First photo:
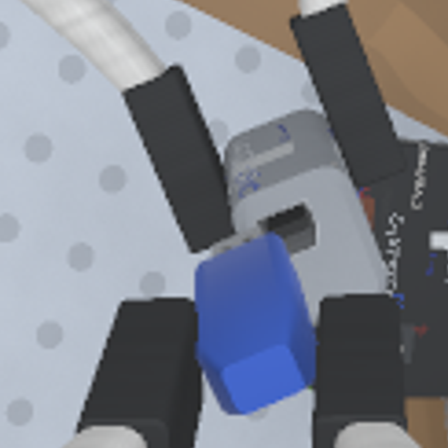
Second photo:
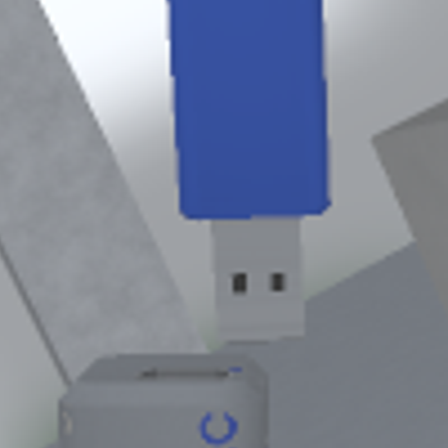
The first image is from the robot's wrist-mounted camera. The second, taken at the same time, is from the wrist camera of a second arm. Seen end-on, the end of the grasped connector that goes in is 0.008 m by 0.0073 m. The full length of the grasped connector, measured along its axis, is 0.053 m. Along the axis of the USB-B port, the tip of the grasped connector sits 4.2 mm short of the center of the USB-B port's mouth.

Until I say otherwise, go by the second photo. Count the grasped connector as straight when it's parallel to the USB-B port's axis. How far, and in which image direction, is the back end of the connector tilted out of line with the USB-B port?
3° to the left
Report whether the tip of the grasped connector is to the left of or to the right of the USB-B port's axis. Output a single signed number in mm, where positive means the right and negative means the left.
7.4
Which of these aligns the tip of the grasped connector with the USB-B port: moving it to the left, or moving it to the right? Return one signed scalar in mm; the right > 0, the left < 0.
-7.4
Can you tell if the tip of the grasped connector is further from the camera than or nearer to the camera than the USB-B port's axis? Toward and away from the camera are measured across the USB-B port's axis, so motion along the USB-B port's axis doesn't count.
Nearer
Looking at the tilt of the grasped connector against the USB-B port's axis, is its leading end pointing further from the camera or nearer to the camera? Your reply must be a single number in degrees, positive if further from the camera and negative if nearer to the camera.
10
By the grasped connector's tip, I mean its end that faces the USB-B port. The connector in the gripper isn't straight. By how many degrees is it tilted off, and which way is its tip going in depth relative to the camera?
10°, tip away from the camera
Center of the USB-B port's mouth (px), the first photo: (289, 232)
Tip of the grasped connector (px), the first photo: (244, 256)
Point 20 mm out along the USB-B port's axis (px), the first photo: (303, 291)
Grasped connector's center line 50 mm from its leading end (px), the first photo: (261, 370)
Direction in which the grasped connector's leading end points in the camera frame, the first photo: [-0.13, -0.39, 0.91]
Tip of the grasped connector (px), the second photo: (262, 331)
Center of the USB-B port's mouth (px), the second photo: (184, 374)
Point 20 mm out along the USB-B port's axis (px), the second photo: (181, 164)
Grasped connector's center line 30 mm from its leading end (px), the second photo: (246, 13)
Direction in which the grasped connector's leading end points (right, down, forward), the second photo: [0.05, 0.89, 0.45]
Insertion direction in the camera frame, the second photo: [0.00, 0.96, 0.28]
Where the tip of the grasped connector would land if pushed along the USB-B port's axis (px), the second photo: (262, 375)
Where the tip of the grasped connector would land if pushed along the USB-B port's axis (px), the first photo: (242, 244)
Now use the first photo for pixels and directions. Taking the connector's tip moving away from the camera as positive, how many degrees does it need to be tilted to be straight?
-11°
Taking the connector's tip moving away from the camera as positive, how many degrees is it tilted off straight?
11°
